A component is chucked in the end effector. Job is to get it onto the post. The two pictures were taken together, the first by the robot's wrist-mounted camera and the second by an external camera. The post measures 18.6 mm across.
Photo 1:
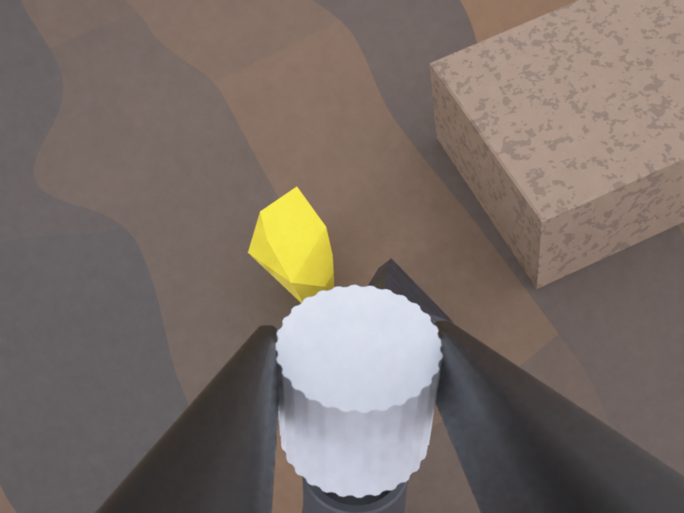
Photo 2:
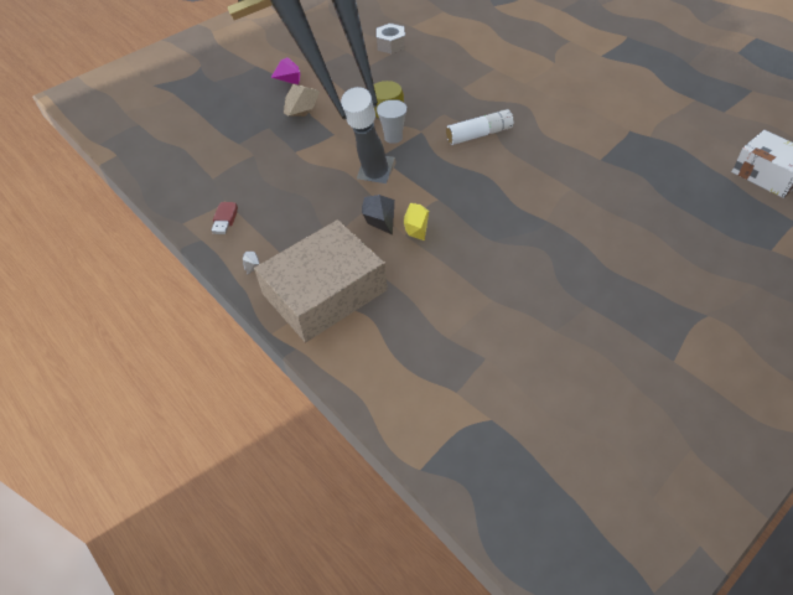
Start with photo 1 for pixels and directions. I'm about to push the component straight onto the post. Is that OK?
Yes. It's lined up and straight, so slide it straight on.
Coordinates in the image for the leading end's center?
[354, 430]
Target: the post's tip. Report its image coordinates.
[355, 465]
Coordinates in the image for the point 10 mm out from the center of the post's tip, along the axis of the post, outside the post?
[357, 432]
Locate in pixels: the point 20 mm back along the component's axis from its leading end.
[358, 351]
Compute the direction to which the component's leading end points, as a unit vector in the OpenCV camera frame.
[-0.02, 0.73, 0.68]
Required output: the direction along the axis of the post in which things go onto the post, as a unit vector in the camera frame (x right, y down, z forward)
[-0.01, 0.73, 0.68]
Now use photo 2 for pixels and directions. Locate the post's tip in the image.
[362, 124]
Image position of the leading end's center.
[361, 116]
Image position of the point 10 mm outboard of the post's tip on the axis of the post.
[360, 117]
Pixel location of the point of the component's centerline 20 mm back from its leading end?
[356, 101]
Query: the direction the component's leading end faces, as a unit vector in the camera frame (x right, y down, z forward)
[0.14, 0.37, 0.92]
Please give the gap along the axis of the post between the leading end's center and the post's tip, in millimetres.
10.4 mm
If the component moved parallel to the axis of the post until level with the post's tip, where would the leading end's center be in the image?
[363, 124]
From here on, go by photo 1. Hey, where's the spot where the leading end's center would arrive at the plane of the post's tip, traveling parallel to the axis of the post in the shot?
[353, 466]
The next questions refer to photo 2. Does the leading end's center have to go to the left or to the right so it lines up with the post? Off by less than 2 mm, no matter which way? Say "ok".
ok
